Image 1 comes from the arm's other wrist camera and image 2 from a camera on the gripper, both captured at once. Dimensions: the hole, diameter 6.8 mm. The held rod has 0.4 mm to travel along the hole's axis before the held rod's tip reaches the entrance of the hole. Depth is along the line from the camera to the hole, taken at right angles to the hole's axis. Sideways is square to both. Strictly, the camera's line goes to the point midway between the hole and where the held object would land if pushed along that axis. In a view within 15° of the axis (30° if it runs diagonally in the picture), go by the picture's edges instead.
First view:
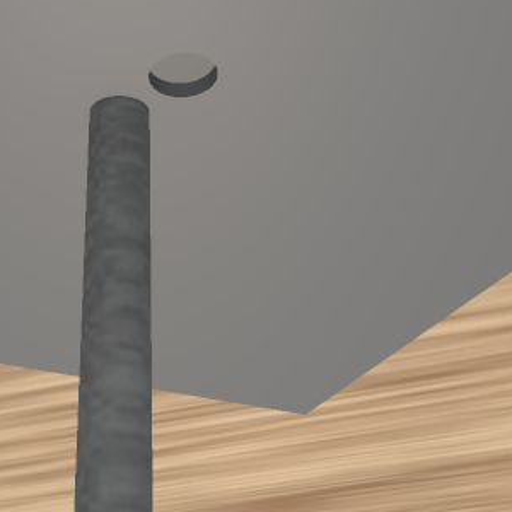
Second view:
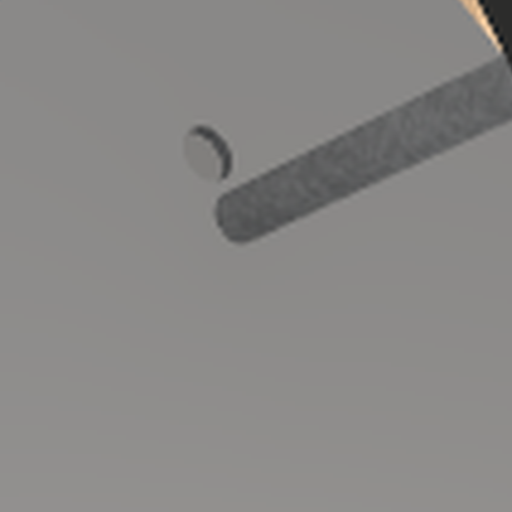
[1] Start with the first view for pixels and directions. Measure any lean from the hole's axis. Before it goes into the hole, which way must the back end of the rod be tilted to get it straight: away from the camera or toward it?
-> The back end must be tilted 5° toward the camera.
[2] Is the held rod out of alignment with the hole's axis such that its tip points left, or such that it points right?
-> Right
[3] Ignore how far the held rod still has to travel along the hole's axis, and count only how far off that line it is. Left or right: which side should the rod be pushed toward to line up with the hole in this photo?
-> right
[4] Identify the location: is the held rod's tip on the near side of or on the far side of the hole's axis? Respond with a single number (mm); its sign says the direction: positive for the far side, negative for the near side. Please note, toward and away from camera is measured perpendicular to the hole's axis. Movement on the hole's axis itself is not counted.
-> 4.8
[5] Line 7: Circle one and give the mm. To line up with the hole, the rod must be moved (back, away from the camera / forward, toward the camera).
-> Forward, toward the camera, 4.8 mm
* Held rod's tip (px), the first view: (119, 112)
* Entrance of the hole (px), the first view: (183, 75)
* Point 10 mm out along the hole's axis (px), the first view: (190, 160)
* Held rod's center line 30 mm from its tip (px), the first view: (114, 422)
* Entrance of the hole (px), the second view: (207, 153)
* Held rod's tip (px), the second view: (236, 218)
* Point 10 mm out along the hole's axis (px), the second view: (261, 115)
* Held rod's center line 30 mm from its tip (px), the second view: (434, 122)
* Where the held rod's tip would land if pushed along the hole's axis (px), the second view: (233, 219)
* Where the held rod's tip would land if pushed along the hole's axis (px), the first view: (119, 109)
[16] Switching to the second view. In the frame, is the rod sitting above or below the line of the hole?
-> Below
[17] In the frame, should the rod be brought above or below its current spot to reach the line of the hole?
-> Above
